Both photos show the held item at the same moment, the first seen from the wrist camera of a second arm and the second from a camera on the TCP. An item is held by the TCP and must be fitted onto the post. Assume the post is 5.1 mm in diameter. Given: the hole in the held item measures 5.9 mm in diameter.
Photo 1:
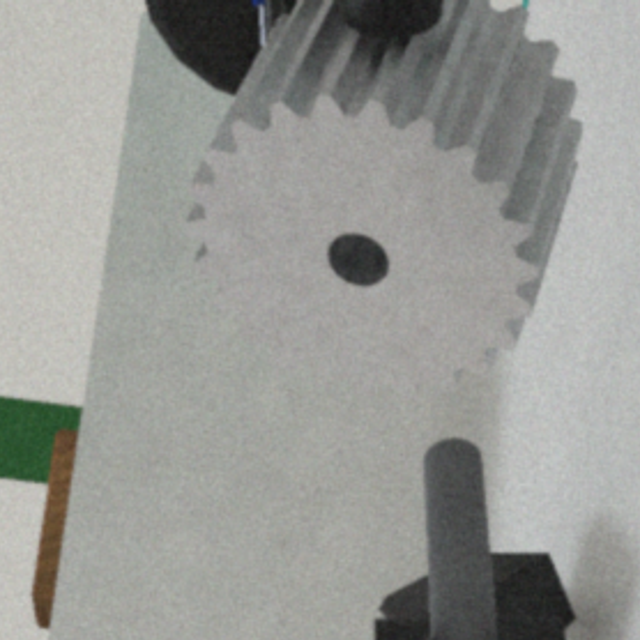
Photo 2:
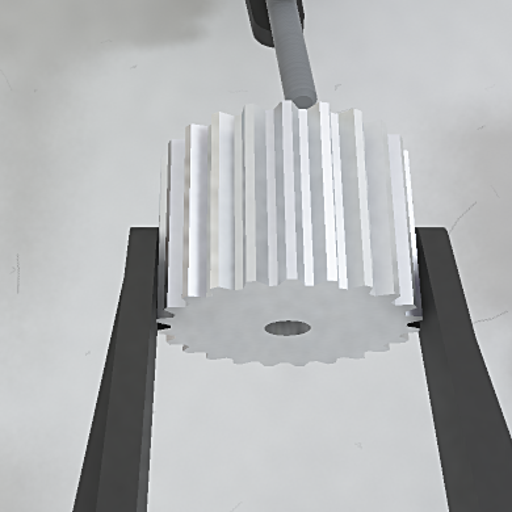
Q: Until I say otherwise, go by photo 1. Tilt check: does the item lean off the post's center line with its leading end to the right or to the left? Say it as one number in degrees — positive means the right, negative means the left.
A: -15
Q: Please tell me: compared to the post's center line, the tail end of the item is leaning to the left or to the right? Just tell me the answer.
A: Right
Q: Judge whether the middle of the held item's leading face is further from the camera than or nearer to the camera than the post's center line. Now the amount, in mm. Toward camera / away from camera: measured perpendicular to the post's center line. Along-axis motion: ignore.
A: Nearer, 6.4 mm
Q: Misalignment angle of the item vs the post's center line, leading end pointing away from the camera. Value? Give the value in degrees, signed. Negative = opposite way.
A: 5
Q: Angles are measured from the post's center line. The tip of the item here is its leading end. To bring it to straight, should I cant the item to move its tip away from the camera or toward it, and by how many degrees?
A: Tip toward the camera, 5°
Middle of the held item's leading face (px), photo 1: (358, 260)
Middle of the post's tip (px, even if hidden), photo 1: (452, 455)
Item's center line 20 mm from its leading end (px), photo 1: (409, 138)
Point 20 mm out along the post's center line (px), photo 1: (443, 321)
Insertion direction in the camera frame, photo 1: [0.00, 0.72, -0.70]
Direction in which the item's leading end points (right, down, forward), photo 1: [-0.26, 0.75, -0.61]
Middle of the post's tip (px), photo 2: (302, 103)
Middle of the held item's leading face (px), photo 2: (283, 167)
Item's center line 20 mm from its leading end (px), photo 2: (286, 304)
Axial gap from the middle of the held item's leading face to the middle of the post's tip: 21.0 mm
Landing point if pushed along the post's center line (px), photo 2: (265, 66)
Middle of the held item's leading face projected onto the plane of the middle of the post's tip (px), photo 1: (358, 398)
